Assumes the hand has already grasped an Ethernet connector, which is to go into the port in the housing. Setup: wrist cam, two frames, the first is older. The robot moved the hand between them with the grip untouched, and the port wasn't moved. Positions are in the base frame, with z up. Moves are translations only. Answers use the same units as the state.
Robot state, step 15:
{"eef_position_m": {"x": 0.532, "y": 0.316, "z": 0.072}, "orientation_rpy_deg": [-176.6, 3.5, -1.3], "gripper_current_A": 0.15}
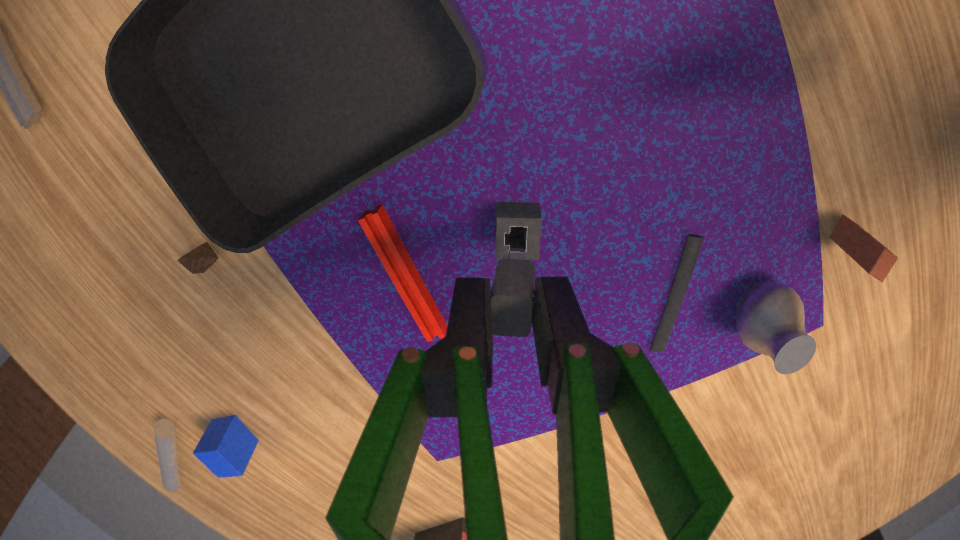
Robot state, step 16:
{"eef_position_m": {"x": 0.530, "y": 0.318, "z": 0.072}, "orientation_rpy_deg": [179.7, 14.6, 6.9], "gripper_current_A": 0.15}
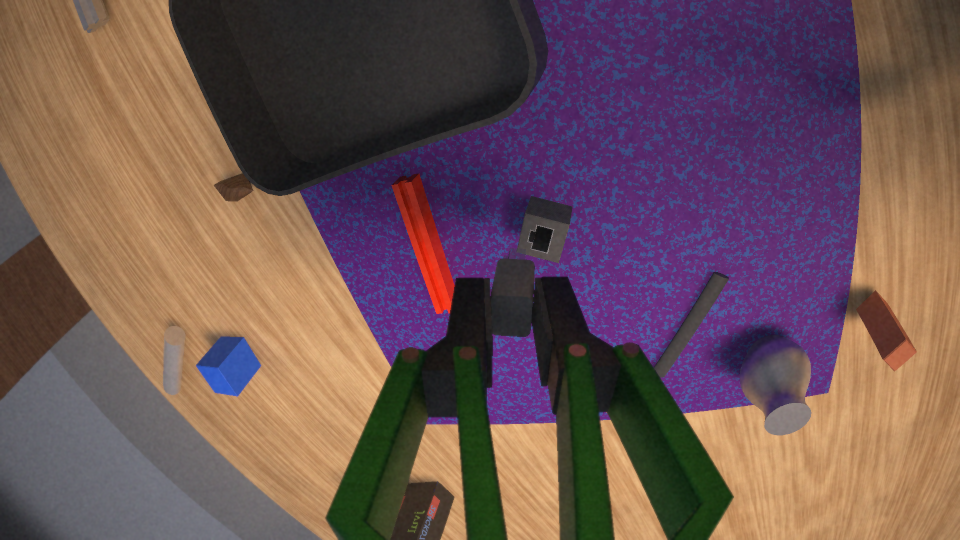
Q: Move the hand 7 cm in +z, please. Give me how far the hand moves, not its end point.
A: {"x": 0.000, "y": 0.000, "z": 0.070}
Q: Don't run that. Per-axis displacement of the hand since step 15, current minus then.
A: {"x": -0.002, "y": 0.002, "z": 0.000}
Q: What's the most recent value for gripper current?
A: 0.15 A
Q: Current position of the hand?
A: {"x": 0.530, "y": 0.318, "z": 0.072}
